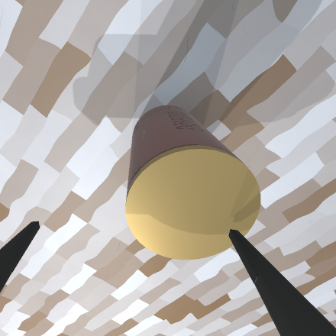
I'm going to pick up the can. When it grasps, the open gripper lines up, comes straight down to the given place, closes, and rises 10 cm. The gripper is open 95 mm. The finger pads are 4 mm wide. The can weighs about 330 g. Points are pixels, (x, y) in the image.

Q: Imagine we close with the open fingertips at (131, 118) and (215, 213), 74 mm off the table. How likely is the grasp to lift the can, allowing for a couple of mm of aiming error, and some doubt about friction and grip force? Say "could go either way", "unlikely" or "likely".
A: likely
